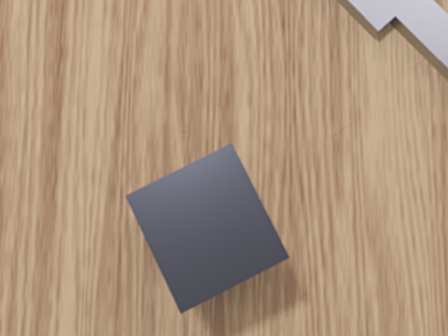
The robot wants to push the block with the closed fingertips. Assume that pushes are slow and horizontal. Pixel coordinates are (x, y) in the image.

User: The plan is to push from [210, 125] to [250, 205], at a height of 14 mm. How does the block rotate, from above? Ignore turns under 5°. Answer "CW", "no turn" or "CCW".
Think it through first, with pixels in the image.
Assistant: In the image, it goes mostly down.
The center of mass is at [210, 225].
The push's line passes right of the center of mass.
Pushing down, right of the center of mass, turns it clockwise.
Answer: CW
